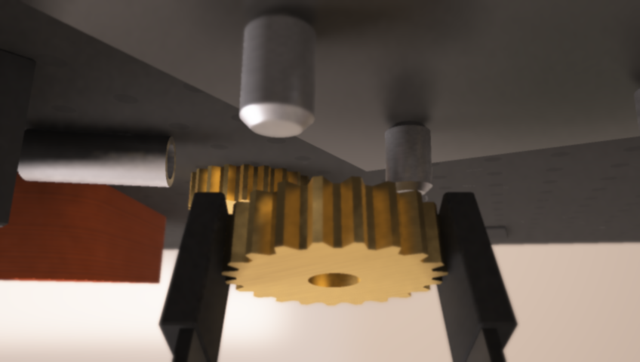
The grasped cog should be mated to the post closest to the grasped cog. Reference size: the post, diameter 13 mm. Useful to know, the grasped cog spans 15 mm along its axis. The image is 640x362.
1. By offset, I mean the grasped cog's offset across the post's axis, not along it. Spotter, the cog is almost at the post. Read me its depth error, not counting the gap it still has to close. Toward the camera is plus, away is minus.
+5.0 mm
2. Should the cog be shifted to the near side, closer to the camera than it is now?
No
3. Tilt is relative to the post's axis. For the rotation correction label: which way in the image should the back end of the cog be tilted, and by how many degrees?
Left, 2.6°
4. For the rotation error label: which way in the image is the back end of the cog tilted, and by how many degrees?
Right, 2.6°
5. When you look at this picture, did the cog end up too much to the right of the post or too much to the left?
left
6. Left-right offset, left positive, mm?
20.8 mm
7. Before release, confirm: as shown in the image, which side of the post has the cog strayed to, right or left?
Left
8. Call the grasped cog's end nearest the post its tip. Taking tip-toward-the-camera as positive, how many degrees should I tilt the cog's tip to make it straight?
14.2 degrees
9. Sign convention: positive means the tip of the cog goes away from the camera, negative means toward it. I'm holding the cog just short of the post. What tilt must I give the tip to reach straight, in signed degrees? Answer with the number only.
-14.2
